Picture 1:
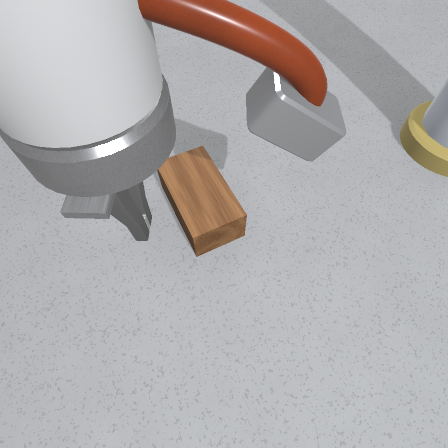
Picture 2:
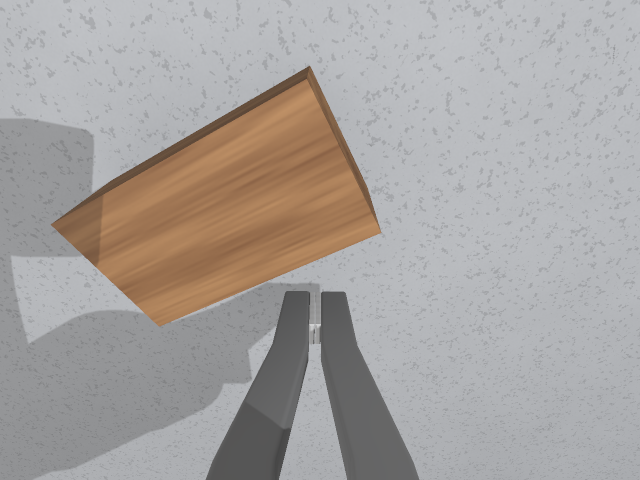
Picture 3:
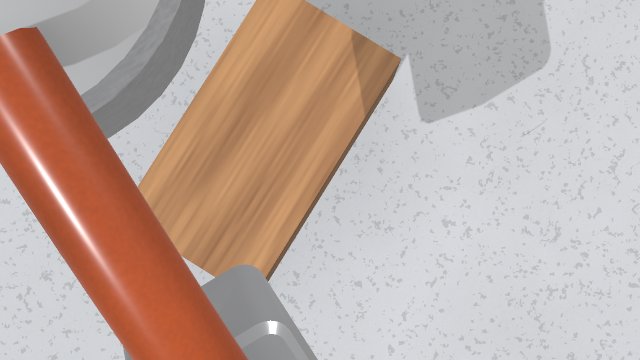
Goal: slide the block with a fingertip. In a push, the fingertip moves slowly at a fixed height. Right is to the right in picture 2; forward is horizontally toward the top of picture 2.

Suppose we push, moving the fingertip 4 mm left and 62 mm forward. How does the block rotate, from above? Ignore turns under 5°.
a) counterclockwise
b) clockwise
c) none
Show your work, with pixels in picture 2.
The push goes from [315, 301] to [298, 139].
In picture 2, it goes mostly up.
The center of mass is at [230, 203]. Projected to the push's height, it's at [232, 199].
The push's line passes right of the center of mass.
Pushing up, right of the center of mass, turns it counterclockwise.
Answer: a
